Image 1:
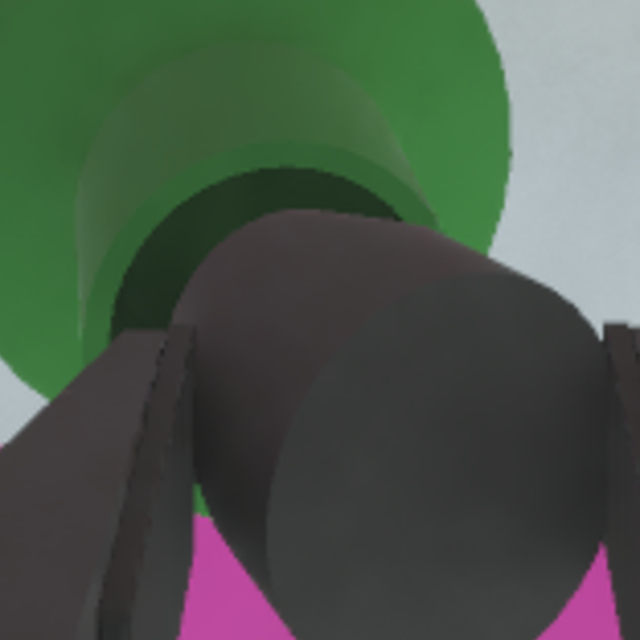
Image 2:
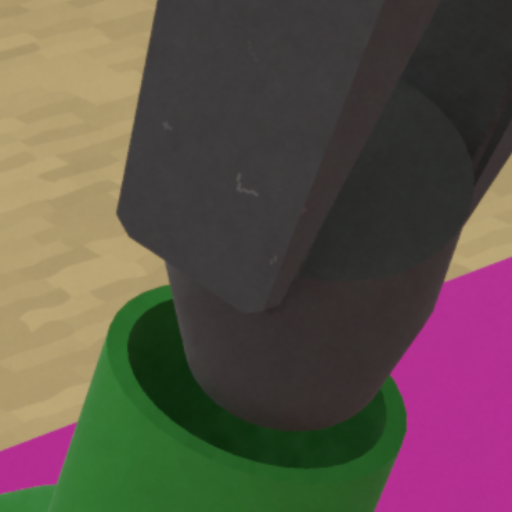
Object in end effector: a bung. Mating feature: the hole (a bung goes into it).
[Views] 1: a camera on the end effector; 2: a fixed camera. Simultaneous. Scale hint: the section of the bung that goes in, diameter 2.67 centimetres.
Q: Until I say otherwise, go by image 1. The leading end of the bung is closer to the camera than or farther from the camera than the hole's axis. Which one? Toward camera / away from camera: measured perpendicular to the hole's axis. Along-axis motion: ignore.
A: closer

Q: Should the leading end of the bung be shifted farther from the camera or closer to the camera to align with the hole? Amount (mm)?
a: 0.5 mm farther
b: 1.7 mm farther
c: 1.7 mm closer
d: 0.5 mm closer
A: b

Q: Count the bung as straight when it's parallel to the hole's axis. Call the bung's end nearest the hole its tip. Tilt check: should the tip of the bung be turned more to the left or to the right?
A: right

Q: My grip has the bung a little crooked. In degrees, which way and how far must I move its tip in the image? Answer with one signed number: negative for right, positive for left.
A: -18°

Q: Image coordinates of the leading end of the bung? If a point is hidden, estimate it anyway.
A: (282, 337)

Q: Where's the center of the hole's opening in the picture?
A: (276, 332)

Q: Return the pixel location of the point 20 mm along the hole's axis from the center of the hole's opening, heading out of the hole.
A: (308, 449)

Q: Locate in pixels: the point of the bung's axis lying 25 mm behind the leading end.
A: (437, 468)

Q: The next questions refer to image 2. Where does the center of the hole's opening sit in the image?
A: (257, 377)

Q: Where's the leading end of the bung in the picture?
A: (285, 349)

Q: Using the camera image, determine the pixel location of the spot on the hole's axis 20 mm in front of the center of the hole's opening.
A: (316, 218)

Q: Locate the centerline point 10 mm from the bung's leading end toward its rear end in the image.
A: (297, 284)

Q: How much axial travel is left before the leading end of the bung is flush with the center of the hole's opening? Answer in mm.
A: 4.9 mm

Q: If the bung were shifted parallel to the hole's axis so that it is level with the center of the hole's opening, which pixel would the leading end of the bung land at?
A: (270, 386)

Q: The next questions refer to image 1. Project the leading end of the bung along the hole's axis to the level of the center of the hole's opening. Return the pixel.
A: (275, 312)
